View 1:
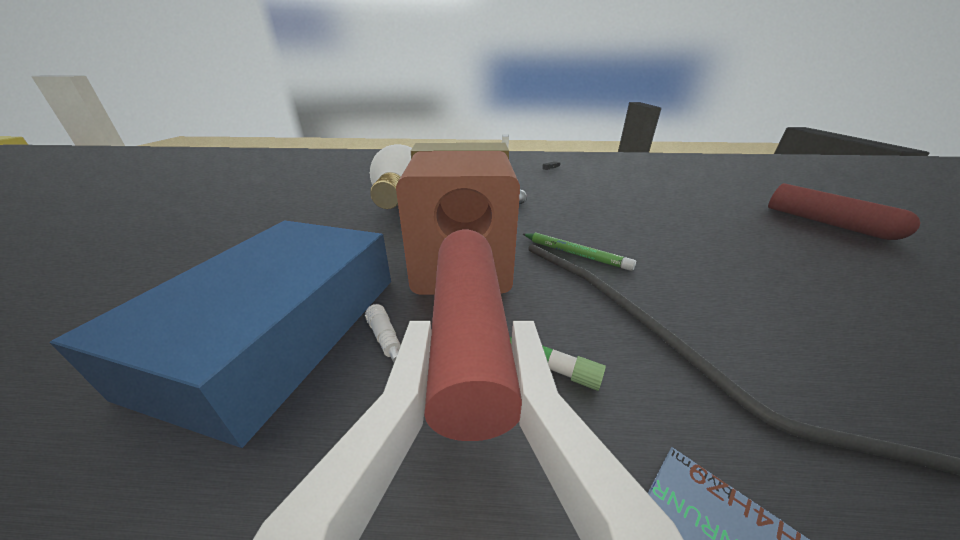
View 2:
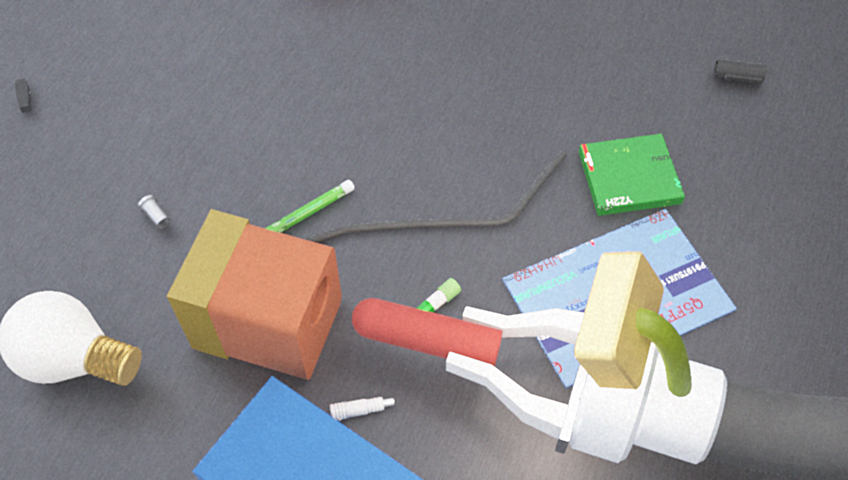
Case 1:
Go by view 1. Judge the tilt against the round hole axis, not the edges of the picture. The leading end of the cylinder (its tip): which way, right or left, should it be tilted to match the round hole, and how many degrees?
Right, 2°
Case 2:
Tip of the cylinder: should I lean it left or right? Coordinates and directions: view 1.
Right.
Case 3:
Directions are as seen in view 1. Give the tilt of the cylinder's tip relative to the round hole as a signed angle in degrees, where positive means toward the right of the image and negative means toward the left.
-2°
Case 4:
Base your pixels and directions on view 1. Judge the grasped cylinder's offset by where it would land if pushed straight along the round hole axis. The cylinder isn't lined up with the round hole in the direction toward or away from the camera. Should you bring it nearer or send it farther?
Nearer
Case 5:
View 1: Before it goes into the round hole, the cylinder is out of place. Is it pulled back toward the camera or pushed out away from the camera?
Pushed out
